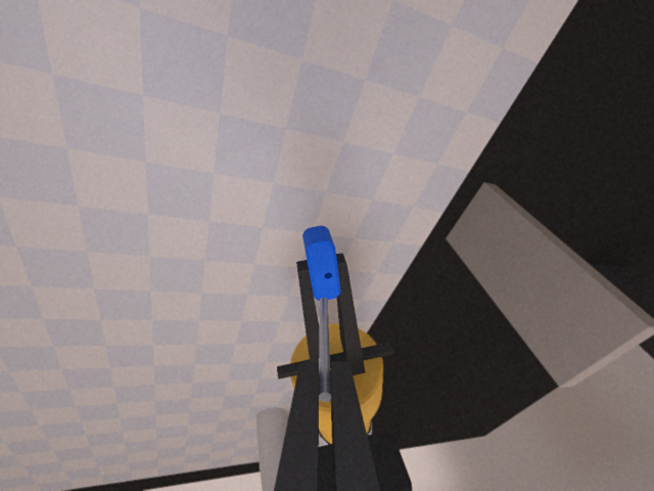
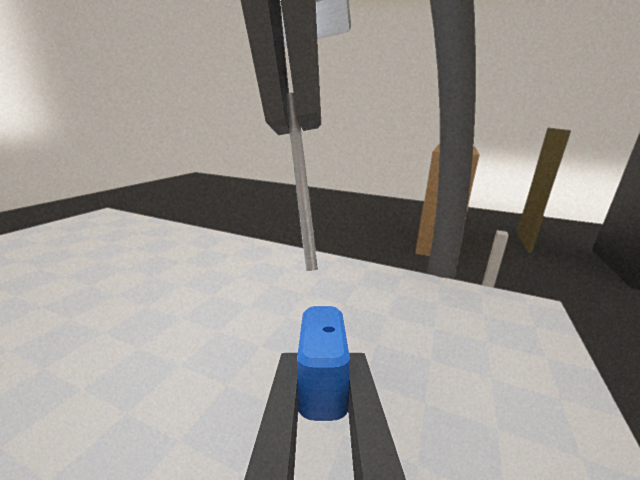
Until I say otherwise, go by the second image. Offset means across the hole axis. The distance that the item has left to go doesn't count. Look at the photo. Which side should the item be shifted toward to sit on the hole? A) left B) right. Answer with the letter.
B
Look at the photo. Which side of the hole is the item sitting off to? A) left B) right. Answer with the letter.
A
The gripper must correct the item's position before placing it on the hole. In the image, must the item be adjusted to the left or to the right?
To the right
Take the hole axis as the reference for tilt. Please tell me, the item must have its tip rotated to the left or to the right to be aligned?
To the left.
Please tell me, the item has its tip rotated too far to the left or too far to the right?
Too far to the right.
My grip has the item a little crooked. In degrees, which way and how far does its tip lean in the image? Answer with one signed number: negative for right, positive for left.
-7°
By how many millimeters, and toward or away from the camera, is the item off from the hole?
1.4 mm away from the camera.
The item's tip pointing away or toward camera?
toward
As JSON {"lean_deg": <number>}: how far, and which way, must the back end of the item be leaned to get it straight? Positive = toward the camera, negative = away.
{"lean_deg": 12}
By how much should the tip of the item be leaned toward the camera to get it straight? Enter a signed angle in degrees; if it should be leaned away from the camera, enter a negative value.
-12°
